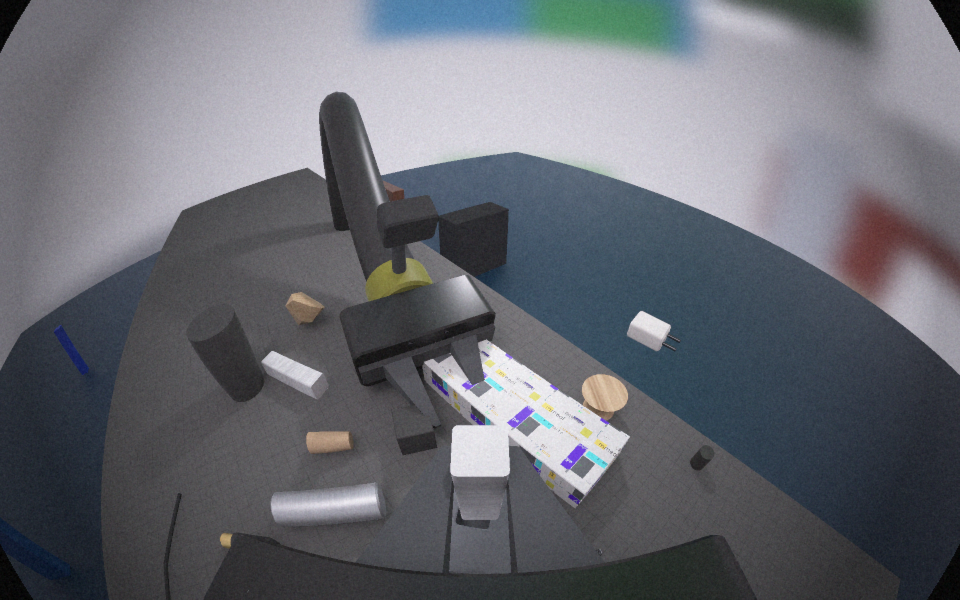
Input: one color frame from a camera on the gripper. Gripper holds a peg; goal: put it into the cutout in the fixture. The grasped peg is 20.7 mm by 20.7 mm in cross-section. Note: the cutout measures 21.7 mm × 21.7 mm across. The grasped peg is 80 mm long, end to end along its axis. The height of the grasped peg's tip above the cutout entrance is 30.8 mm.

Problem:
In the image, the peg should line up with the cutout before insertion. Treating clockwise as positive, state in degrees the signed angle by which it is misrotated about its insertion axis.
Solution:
-10°

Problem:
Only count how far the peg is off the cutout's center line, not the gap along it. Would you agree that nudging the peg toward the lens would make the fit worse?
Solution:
Yes

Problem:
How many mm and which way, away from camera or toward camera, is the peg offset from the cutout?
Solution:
4.6 mm toward the camera.

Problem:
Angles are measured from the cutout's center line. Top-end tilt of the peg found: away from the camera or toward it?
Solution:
The top end is tilted 5° toward the camera.

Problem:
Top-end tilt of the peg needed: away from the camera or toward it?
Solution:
The top end needs tilting 5° away from the camera.
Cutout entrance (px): (474, 511)
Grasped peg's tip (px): (480, 503)
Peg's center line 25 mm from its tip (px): (480, 491)
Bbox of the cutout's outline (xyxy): [454, 494, 494, 529]
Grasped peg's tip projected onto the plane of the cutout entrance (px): (479, 518)
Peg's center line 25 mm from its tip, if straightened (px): (480, 487)
